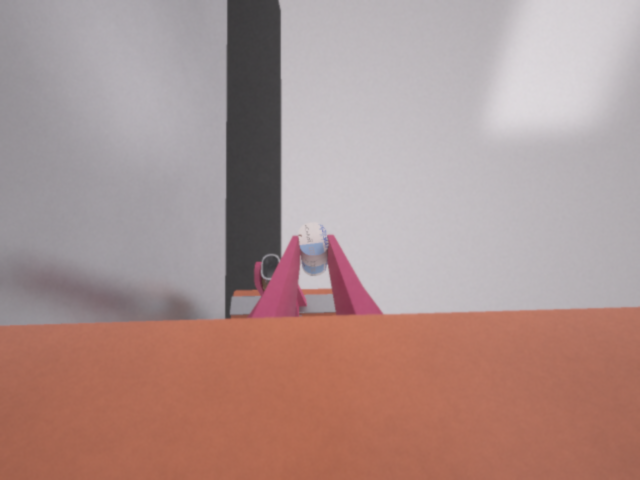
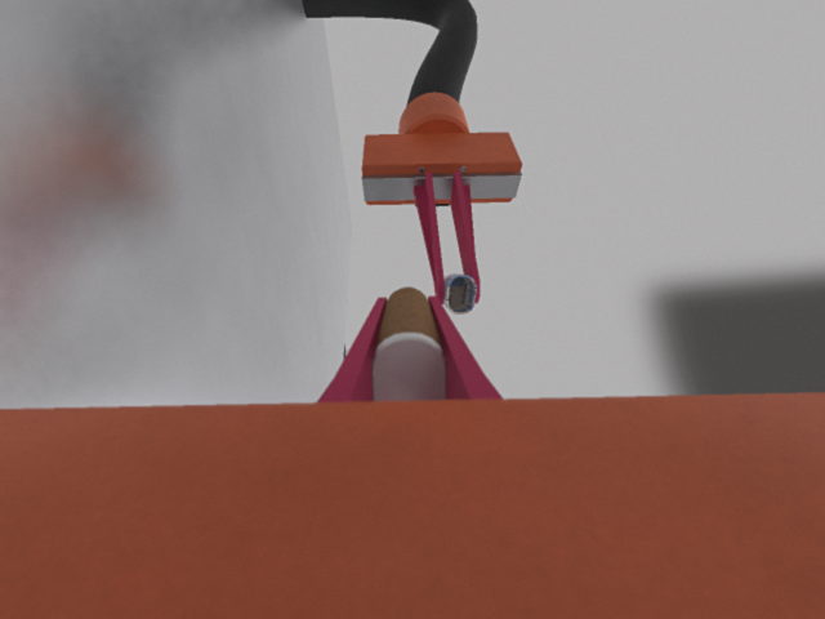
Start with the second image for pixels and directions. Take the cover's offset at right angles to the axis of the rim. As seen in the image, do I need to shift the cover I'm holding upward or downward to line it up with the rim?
downward
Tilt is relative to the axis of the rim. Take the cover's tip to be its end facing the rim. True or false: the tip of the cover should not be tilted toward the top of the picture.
True
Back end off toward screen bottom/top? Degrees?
Toward screen bottom, 7°
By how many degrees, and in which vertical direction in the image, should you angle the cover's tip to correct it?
7° down
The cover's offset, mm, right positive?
32.1 mm
